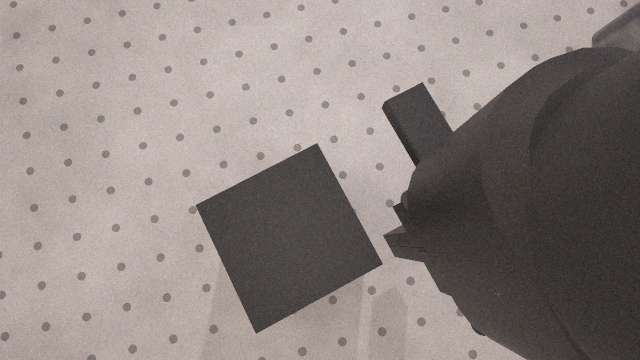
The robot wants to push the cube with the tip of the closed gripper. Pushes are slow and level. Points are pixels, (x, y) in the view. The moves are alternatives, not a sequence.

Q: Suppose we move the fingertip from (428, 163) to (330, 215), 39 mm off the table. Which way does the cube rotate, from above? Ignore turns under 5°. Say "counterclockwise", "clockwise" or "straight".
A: straight

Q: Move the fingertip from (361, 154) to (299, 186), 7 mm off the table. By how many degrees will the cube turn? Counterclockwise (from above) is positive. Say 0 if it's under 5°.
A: 14

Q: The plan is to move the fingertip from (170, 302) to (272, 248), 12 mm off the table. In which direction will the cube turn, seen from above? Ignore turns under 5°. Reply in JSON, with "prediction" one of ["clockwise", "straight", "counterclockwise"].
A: {"prediction": "straight"}

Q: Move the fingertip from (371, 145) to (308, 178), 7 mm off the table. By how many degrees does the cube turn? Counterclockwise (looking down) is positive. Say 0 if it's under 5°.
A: 10

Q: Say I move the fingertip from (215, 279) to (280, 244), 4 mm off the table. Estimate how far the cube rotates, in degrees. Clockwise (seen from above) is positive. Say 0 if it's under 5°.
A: 0

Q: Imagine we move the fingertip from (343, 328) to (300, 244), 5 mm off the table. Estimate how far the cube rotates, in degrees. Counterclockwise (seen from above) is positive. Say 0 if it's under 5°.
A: 0

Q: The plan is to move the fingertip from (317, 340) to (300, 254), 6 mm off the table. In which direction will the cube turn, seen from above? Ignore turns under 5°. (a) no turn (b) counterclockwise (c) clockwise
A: a

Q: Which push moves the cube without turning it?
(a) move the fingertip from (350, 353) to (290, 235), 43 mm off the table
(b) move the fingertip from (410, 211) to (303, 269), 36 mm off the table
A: (a)

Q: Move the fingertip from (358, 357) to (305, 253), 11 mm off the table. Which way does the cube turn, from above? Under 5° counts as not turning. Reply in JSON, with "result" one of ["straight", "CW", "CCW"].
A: {"result": "straight"}
